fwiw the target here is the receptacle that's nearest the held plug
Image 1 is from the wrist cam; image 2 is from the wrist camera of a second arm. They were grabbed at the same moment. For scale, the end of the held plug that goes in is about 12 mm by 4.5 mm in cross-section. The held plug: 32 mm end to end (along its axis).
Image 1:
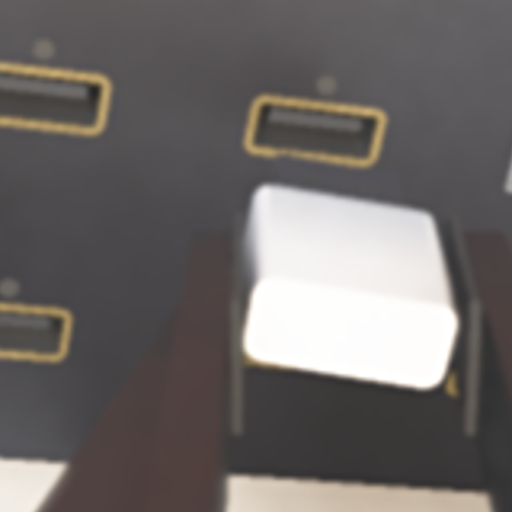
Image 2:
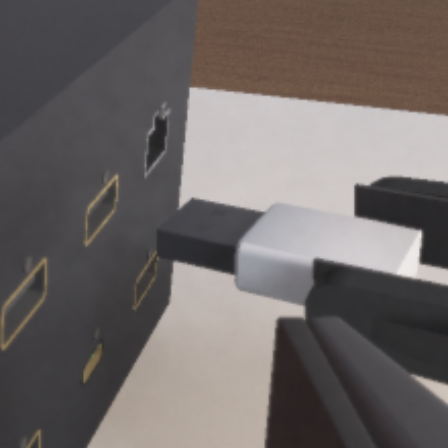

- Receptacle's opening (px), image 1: (315, 131)
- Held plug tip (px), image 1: (333, 183)
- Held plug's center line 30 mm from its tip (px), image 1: (348, 324)
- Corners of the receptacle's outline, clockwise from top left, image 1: (259, 101), (380, 116), (369, 160), (250, 146)
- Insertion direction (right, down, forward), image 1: [-0.15, -0.45, 0.88]
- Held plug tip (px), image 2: (174, 226)
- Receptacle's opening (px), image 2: (101, 209)
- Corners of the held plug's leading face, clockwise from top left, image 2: (156, 228), (191, 196), (190, 224), (155, 257)
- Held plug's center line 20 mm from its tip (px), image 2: (314, 256)
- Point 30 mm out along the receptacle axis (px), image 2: (311, 253)
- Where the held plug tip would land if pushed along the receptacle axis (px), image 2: (101, 211)
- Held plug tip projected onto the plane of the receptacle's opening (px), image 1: (314, 133)
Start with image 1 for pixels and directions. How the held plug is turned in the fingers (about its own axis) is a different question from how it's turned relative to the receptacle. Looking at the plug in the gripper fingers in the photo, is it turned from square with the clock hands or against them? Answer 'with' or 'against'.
with
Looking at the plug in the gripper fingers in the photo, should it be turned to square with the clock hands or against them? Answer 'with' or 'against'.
against
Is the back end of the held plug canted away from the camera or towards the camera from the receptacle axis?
Towards
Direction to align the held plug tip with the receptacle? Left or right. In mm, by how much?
0 mm
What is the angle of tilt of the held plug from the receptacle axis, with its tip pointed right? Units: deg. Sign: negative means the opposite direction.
5
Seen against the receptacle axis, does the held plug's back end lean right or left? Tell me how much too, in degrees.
Left, 5 degrees
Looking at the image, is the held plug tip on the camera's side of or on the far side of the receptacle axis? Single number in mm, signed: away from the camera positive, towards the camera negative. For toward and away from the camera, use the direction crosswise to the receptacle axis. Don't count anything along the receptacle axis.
0
